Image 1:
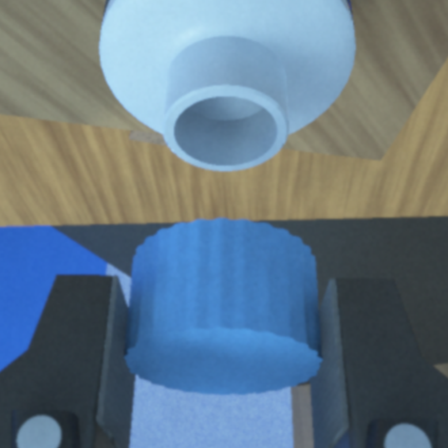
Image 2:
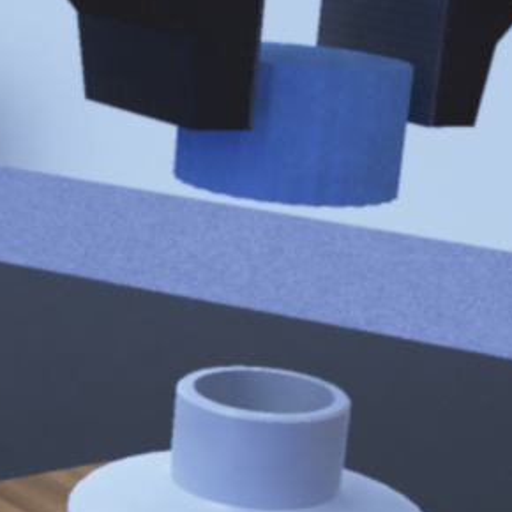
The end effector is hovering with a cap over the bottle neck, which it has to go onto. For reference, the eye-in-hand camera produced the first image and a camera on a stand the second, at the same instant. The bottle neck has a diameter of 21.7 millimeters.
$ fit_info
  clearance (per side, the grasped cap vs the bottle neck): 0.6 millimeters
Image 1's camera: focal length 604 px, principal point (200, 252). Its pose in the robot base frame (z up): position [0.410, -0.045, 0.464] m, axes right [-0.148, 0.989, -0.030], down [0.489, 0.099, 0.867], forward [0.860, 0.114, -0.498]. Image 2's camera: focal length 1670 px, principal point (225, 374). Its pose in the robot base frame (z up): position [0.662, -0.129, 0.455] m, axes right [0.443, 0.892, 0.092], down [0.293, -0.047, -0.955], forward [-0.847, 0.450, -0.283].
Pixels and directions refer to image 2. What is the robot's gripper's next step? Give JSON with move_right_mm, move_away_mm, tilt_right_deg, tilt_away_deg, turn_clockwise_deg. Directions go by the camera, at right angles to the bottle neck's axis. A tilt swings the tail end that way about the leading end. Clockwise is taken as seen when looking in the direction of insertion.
{"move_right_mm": 0.0, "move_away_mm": 0.0, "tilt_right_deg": 0, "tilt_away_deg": 0, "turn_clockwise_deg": 0}
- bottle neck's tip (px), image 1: (225, 133)
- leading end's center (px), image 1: (223, 267)
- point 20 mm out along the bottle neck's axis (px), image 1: (224, 232)
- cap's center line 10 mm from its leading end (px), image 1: (222, 329)
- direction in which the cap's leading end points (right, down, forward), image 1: [0.03, -0.87, 0.50]
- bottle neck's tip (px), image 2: (264, 391)
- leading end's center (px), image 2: (285, 184)
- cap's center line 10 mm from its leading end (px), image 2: (294, 100)
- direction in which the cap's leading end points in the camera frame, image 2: [-0.09, 0.95, 0.28]
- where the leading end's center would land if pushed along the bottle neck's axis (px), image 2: (264, 391)
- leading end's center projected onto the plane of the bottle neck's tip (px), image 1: (225, 133)
